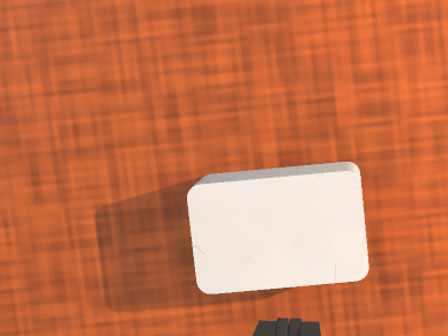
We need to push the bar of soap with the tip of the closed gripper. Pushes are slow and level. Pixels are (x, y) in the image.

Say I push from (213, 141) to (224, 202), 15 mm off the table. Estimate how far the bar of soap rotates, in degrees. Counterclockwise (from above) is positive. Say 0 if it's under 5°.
21
